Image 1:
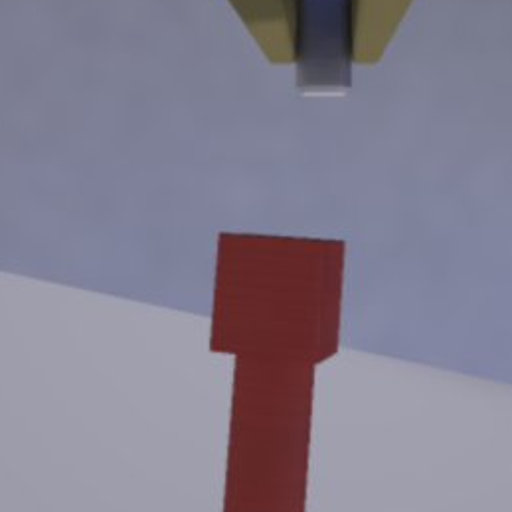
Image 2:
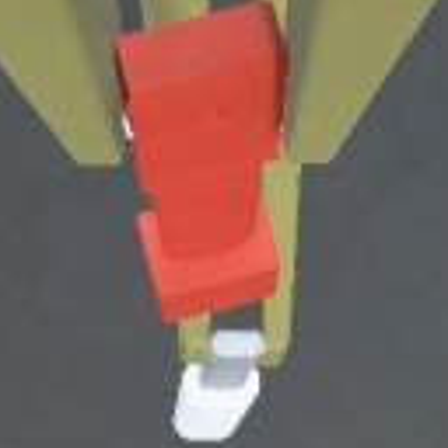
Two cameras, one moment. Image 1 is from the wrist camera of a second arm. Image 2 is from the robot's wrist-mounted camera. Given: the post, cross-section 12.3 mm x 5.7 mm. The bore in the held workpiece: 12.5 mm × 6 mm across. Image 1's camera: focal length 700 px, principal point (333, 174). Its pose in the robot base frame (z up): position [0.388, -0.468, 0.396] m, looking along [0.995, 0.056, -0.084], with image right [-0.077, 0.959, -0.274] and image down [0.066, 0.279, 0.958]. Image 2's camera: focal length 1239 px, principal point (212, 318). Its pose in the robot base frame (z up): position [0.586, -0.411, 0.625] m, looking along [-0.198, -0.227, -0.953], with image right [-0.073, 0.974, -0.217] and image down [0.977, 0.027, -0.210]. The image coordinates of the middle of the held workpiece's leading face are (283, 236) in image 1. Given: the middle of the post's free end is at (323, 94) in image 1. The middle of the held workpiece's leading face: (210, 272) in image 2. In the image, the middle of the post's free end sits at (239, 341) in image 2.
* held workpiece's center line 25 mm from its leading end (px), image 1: (274, 361)
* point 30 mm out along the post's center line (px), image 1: (323, 232)
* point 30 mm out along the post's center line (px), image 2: (251, 313)
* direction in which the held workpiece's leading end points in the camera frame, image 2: [0.01, 0.21, 0.98]
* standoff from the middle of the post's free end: 30.8 mm
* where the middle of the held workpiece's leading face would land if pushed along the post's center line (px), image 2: (202, 305)
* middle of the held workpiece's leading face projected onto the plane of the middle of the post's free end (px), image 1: (284, 86)
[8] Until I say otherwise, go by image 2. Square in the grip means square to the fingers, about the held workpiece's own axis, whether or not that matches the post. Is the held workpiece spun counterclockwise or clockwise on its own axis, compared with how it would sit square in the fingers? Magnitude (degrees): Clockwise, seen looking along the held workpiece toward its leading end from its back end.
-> 15 degrees counterclockwise
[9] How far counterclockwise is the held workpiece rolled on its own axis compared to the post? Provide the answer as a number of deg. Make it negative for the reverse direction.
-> 15
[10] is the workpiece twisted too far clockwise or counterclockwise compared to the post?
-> counterclockwise
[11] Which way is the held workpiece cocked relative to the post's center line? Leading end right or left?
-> right
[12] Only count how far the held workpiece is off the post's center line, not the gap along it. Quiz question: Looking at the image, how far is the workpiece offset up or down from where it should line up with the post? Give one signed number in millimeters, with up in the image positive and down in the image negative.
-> +8.0 mm
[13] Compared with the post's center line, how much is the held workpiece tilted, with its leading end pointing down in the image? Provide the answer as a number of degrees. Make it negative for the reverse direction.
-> 0
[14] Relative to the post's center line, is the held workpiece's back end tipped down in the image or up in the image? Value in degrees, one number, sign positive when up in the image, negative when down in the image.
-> 0
